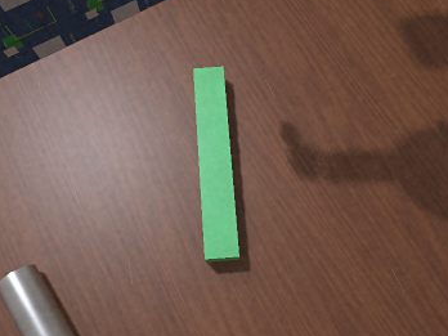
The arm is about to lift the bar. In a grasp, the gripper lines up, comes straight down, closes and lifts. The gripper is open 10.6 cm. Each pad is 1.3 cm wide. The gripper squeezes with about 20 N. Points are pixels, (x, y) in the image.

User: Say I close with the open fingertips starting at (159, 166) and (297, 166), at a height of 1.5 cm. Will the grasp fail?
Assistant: No.
